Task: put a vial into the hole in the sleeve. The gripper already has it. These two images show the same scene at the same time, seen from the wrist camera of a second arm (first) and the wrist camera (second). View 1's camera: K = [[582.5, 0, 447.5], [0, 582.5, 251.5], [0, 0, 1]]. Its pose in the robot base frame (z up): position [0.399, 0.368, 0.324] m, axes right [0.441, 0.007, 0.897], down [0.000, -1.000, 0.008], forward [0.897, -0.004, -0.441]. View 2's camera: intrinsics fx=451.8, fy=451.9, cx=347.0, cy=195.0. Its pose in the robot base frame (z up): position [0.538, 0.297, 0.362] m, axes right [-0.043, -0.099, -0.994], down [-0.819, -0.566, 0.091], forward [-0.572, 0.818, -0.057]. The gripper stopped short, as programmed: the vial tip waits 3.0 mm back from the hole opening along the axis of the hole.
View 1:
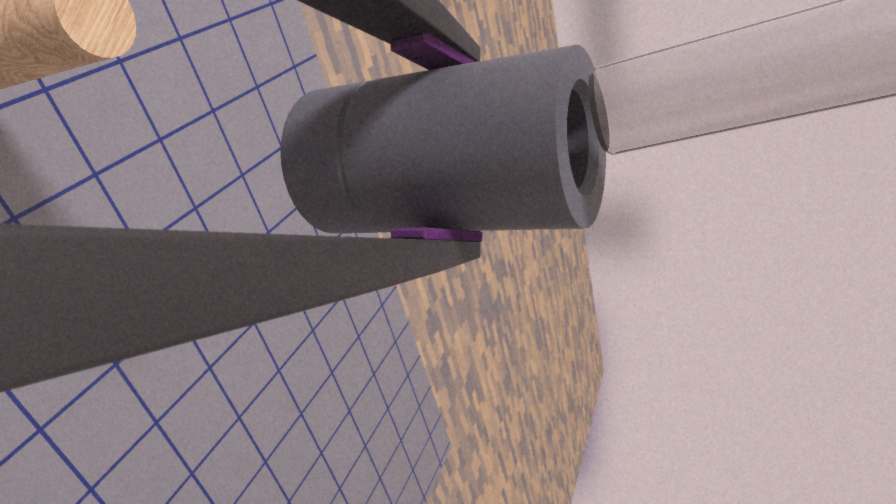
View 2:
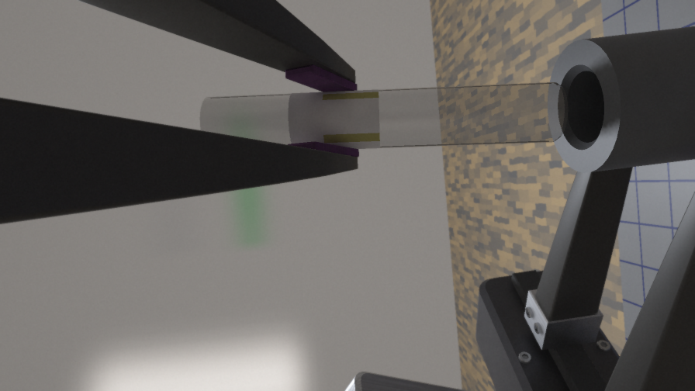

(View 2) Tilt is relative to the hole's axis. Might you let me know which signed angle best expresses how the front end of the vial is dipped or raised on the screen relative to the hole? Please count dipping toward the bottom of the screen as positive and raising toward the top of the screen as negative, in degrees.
+5°
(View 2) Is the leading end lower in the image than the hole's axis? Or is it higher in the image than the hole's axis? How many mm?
Lower, 0.4 mm
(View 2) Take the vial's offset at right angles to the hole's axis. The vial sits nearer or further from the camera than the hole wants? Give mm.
Further, 4.0 mm.
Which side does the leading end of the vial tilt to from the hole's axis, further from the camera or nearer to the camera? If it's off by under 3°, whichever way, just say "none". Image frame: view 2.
Nearer
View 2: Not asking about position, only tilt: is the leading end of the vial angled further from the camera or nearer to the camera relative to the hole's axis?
Nearer
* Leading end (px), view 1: (599, 112)
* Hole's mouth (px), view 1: (584, 138)
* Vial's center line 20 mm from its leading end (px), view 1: (740, 78)
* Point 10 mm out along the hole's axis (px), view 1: (648, 132)
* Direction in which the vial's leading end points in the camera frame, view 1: [-0.88, 0.13, 0.46]
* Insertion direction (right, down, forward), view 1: [-0.88, 0.00, 0.48]
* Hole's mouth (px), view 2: (578, 108)
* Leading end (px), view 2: (557, 112)
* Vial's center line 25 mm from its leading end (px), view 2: (448, 116)
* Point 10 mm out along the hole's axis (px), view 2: (535, 113)
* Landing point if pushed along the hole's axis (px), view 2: (569, 110)
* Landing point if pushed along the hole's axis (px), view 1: (580, 115)
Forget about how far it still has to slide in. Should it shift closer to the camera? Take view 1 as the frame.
No
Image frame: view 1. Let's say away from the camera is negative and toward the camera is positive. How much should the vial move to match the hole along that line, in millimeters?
-1.4 mm
